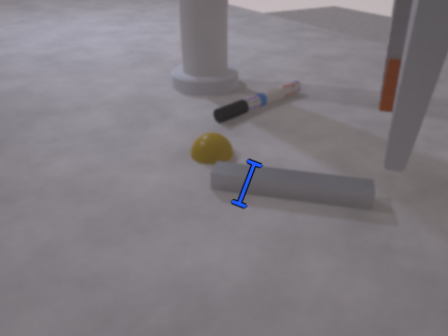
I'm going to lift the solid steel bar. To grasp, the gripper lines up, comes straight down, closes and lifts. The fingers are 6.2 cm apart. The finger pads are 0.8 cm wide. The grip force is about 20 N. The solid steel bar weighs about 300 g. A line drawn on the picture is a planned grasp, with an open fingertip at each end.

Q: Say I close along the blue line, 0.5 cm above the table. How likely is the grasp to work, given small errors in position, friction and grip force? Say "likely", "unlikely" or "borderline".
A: likely
